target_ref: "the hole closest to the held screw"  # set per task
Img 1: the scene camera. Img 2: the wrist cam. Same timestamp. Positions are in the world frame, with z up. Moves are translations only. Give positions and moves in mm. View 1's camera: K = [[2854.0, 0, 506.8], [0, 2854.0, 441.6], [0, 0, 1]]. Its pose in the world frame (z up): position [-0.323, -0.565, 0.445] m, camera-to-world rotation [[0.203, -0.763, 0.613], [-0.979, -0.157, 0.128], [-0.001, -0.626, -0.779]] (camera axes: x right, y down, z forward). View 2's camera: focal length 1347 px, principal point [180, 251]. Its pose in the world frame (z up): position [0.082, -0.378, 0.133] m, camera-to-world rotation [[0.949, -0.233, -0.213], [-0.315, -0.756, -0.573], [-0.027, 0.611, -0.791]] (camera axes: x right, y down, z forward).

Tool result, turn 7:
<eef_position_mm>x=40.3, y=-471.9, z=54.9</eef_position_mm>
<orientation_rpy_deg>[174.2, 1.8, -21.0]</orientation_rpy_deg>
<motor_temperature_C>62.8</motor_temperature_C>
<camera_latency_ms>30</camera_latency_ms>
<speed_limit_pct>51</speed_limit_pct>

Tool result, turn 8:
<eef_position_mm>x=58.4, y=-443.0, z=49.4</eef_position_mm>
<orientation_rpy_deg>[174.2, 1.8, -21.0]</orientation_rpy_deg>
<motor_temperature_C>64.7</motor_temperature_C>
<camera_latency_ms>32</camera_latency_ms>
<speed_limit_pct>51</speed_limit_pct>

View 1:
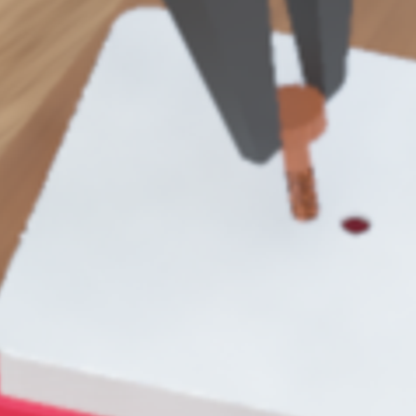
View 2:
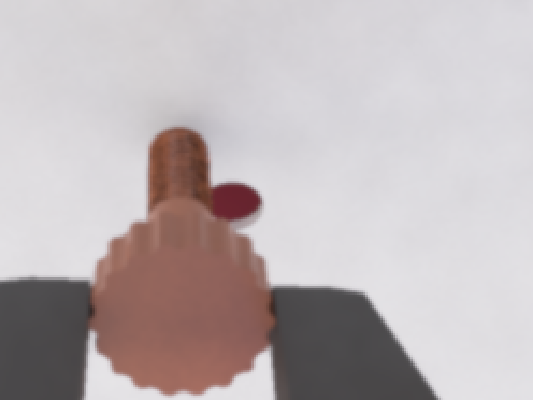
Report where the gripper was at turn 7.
x=40.3, y=-471.9, z=54.9

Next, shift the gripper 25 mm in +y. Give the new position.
x=58.4, y=-418.0, z=49.4

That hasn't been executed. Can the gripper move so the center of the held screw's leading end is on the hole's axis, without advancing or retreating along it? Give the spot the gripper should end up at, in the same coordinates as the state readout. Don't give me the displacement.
x=60.7, y=-452.8, z=48.6
